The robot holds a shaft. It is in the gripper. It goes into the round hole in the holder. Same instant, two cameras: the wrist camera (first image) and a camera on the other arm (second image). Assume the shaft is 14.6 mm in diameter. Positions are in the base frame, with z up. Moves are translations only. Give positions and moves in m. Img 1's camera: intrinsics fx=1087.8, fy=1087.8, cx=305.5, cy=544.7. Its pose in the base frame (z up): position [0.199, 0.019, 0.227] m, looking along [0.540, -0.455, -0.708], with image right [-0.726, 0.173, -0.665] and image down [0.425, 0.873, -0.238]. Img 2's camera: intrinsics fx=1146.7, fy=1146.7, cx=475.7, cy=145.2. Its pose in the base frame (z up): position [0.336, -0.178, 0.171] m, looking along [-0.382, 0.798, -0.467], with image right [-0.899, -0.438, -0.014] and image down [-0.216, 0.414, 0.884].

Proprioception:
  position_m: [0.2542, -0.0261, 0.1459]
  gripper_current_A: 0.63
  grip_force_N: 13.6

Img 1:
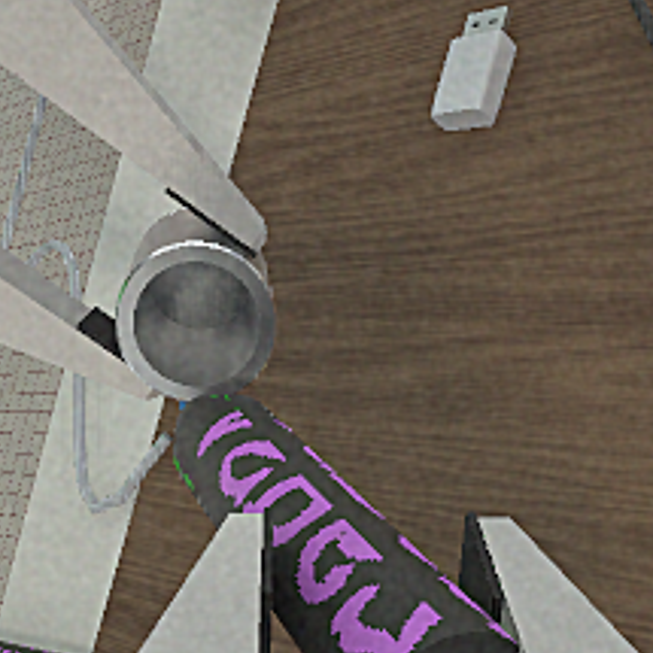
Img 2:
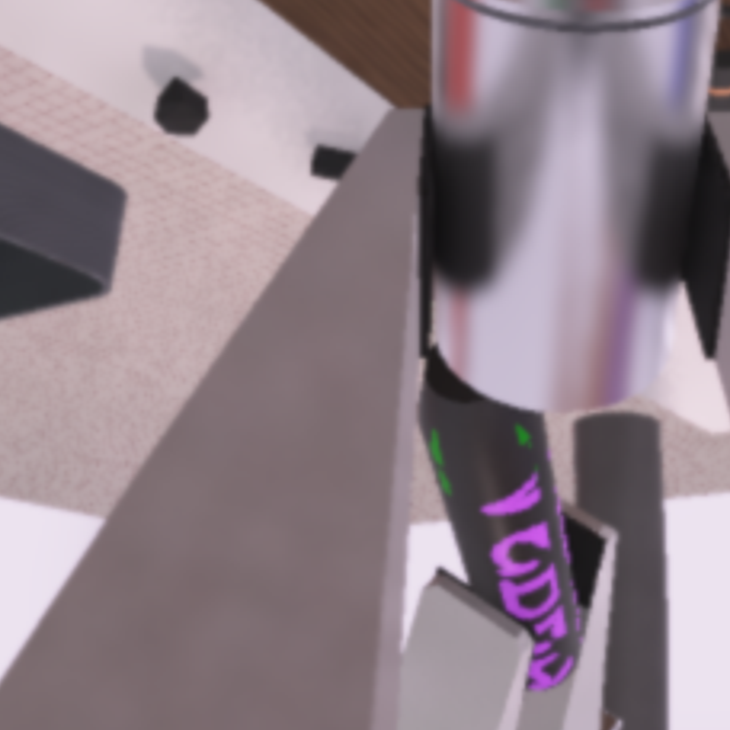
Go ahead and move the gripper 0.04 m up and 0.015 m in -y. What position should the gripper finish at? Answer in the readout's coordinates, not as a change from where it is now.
[0.2542, -0.0411, 0.1859]
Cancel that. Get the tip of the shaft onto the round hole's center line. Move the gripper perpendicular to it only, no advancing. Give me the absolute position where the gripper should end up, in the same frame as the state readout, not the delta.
[0.2484, -0.0333, 0.1529]
